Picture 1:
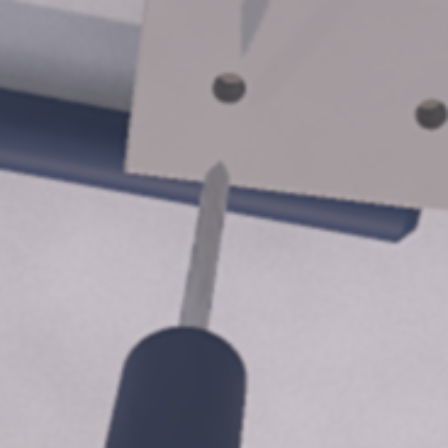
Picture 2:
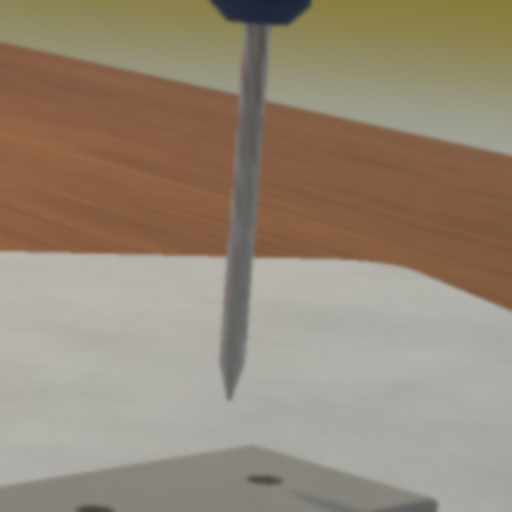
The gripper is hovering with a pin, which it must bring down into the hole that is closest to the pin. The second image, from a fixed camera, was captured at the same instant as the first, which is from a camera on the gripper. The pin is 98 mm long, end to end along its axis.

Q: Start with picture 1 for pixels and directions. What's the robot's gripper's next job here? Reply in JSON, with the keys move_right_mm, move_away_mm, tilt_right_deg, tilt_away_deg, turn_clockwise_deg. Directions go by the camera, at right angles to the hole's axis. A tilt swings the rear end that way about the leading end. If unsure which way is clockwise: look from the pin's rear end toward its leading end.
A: {"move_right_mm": -0.4, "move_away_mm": -5.5, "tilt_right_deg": 0, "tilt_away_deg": -2, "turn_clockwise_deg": 0}
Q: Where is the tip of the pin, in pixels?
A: (220, 162)
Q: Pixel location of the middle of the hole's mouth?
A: (229, 88)
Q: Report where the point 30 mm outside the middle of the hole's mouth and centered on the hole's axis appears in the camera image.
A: (206, 217)
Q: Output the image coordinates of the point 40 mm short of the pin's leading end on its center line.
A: (182, 392)
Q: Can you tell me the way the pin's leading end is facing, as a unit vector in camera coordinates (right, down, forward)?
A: [-0.04, -0.33, 0.94]
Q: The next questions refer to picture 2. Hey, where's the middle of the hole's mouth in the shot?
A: (265, 480)
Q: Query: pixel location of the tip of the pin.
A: (229, 400)
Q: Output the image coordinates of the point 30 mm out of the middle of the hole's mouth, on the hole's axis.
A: (297, 166)
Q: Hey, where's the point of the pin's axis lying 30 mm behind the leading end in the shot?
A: (252, 89)
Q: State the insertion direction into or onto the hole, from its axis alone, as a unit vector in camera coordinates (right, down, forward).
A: [-0.10, 0.99, 0.03]
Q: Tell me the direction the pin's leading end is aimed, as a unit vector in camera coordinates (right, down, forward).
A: [-0.08, 1.00, 0.00]
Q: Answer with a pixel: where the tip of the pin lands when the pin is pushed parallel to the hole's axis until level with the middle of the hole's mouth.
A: (222, 467)
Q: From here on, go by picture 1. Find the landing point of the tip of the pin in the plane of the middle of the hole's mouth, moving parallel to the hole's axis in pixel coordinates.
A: (224, 136)
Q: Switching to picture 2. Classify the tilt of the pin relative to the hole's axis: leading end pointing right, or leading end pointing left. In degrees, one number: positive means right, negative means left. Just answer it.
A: 1
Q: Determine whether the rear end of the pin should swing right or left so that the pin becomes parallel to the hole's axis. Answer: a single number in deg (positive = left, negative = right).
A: -1
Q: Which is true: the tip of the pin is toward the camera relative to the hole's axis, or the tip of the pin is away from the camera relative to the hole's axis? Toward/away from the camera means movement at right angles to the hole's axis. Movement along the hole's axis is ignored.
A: Away
